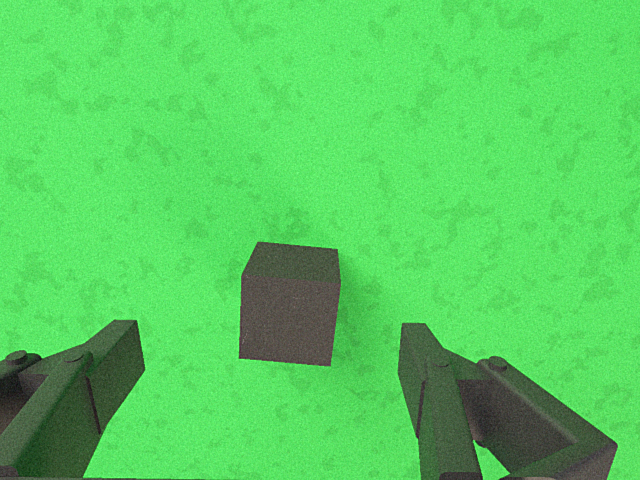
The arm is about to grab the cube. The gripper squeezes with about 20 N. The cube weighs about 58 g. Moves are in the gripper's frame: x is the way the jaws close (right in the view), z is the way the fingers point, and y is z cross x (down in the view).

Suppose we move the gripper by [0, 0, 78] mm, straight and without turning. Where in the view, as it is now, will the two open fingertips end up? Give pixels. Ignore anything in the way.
[208, 258] and [371, 259]

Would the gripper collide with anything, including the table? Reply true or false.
true

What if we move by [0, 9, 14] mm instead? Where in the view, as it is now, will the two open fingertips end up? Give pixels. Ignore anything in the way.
[161, 344] and [390, 347]

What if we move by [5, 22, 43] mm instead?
[201, 331] and [389, 333]
